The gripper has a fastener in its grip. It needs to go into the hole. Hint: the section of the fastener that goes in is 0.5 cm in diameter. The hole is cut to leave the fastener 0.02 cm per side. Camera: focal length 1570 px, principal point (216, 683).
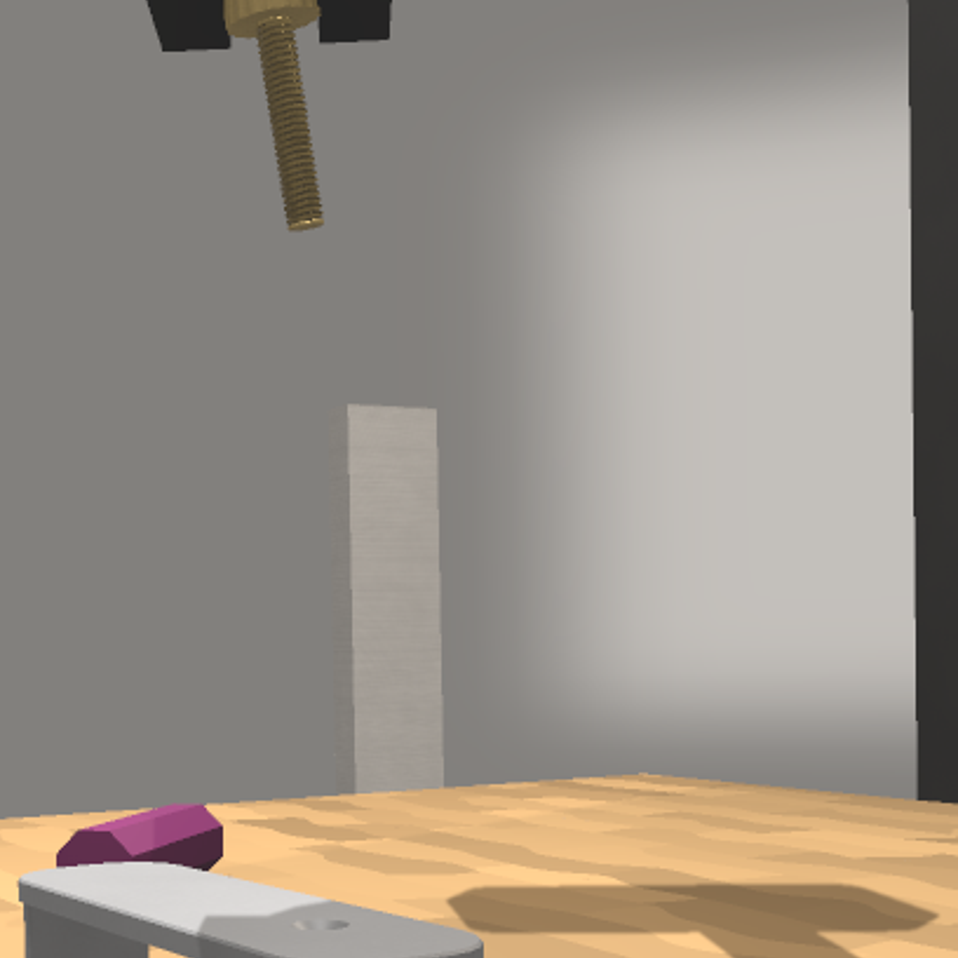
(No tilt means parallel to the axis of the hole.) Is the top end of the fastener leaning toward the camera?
Yes
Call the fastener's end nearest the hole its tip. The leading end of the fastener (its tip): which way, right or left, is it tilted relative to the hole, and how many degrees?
Right, 8°
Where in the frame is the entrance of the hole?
(320, 924)
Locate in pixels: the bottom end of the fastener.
(306, 227)
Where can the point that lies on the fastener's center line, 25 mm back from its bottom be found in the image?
(274, 25)
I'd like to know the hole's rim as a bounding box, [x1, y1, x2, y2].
[299, 921, 340, 928]
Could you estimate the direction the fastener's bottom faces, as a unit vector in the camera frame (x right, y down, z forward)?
[0.17, 0.98, 0.12]
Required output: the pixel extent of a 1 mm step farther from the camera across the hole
1.4
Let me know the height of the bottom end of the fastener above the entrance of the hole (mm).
88.8 mm
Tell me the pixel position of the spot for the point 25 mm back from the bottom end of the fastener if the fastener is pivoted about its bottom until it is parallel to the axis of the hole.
(301, 28)
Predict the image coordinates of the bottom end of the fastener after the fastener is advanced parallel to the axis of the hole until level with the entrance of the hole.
(320, 923)
